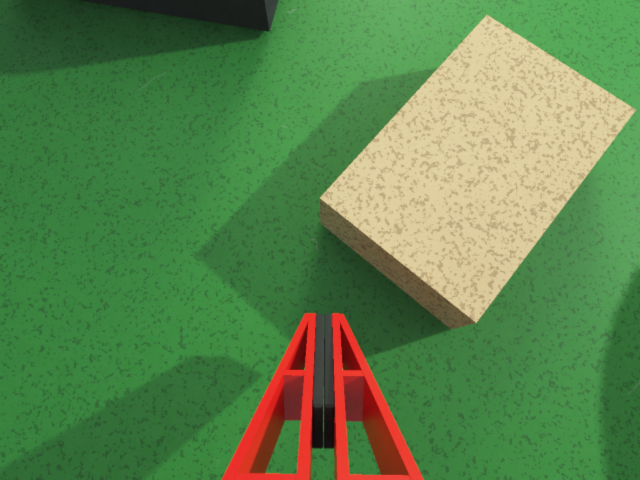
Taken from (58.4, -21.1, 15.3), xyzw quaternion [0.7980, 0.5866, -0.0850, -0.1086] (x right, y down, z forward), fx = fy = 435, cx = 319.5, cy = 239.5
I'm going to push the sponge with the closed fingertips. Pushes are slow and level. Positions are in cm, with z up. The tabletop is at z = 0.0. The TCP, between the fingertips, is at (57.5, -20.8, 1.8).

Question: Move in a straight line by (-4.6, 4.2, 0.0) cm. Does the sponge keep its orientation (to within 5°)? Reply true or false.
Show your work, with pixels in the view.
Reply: The push goes from (323, 331) to (402, 160).
In the view, it goes mostly up.
The center of mass is at (469, 169). Projected to the push's height, it's at (474, 162).
The push's line passes left of the center of mass.
Pushing up, left of the center of mass, turns it clockwise.
Answer: false
